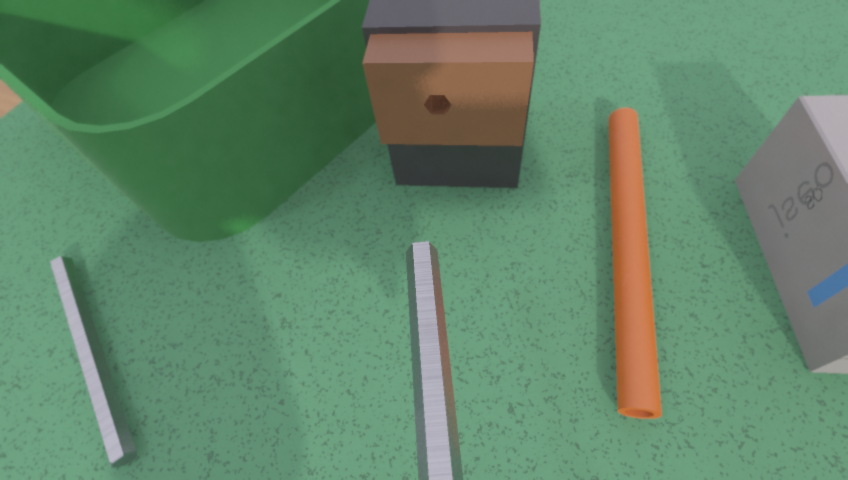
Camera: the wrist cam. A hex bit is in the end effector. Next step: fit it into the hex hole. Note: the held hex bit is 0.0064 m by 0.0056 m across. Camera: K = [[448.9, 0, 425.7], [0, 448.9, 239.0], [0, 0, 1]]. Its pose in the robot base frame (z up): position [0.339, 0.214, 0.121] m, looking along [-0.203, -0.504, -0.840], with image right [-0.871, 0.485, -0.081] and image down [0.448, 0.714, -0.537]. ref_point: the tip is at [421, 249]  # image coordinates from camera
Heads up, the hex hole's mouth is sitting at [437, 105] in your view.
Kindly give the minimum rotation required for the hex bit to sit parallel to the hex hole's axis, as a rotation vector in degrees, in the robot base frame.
[-5, 4, -10]

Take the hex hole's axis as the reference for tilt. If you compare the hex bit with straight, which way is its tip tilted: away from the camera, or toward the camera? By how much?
Away from the camera, 8 degrees

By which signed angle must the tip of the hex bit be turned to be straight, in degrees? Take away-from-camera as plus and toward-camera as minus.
-8°

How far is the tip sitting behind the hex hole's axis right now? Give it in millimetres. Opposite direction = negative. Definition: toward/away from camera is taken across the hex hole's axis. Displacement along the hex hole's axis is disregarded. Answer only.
1.9

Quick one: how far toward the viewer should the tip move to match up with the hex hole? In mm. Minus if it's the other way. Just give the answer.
1.9

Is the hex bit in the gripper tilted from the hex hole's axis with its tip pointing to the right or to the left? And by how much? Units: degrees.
9° left

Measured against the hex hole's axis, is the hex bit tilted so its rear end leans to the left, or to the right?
Right

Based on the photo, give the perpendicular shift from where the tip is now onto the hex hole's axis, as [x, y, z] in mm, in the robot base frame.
[0.0, 0.0, 1.9]

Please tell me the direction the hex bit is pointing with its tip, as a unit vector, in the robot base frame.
[-0.41, -0.90, -0.11]
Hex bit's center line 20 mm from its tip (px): [429, 339]
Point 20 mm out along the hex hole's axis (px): [430, 166]
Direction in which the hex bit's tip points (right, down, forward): [-0.07, -0.77, 0.63]
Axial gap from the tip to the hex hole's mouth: 40.6 mm
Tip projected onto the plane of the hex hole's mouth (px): [438, 111]
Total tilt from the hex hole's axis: 12°
